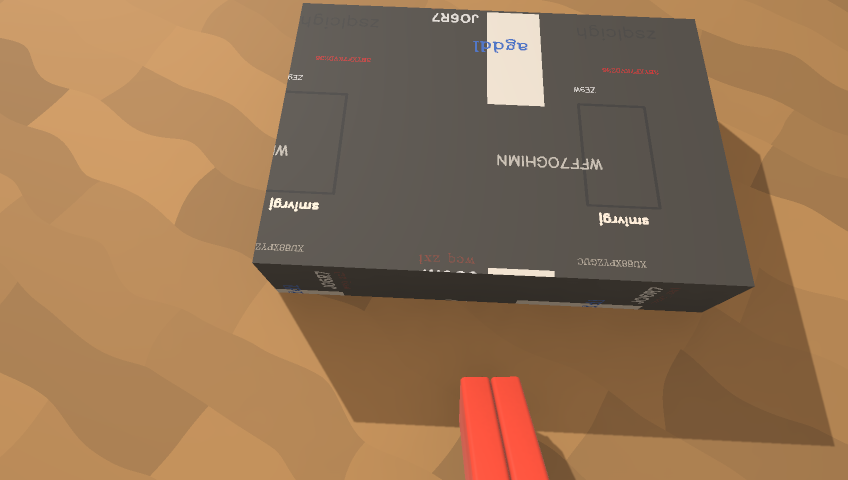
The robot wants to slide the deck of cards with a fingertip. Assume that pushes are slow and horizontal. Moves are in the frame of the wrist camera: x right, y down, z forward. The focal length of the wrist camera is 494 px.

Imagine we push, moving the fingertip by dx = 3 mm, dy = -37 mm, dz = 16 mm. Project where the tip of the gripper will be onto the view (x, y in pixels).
[493, 212]

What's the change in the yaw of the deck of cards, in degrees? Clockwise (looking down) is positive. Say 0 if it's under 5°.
0
